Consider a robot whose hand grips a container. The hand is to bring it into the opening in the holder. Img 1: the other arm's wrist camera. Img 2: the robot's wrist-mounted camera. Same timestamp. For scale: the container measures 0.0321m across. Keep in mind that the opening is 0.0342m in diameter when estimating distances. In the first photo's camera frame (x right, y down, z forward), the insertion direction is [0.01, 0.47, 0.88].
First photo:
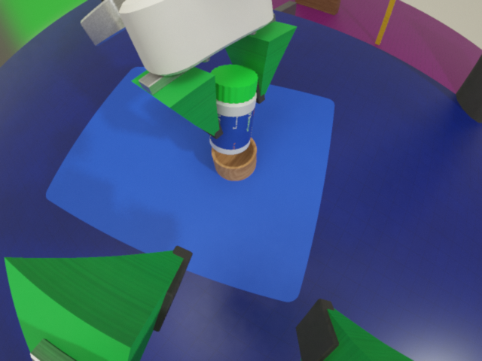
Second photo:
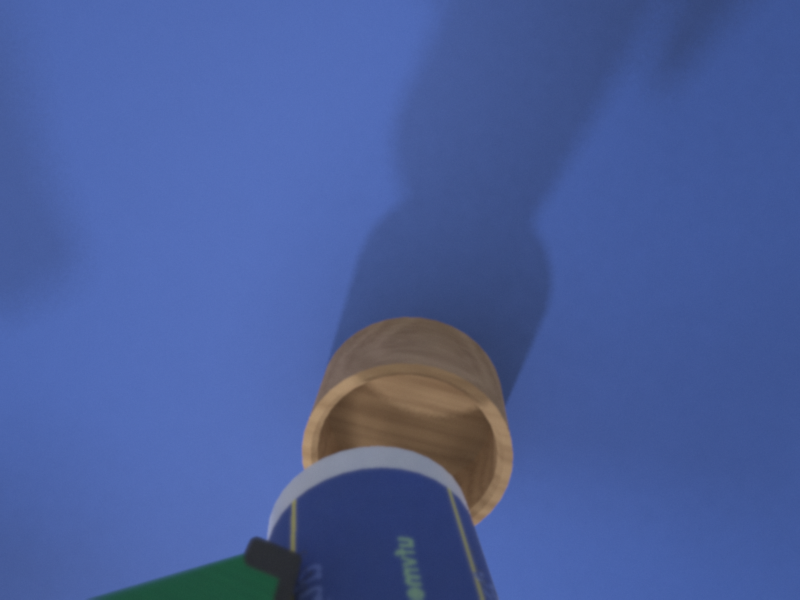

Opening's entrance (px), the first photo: (233, 149)
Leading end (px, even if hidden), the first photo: (229, 141)
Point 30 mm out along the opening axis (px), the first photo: (231, 127)
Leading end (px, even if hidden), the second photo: (368, 521)
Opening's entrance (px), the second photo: (406, 459)
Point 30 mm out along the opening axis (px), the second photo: (398, 574)
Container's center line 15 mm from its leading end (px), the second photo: (377, 594)
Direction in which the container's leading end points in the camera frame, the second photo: [-0.13, -0.39, 0.91]
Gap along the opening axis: 19 mm
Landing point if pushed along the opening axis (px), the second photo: (378, 457)
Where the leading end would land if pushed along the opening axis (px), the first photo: (231, 154)
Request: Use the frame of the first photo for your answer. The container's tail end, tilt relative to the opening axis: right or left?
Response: Right
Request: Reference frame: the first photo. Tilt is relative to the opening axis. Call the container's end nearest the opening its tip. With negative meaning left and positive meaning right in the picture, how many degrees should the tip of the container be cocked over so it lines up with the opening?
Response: 7°
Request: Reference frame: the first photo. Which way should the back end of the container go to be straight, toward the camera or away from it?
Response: Toward the camera, by 8°.
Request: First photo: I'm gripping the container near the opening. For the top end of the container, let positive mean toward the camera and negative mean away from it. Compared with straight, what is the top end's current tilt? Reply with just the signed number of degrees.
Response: -8
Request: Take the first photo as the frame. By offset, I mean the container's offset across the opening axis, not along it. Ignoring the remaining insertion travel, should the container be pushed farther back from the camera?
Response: Yes.
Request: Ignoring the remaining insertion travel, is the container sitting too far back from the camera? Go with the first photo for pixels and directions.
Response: No.
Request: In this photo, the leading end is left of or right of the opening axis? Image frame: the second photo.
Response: Left
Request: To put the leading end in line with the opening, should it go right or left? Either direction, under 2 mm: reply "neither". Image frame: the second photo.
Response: Right
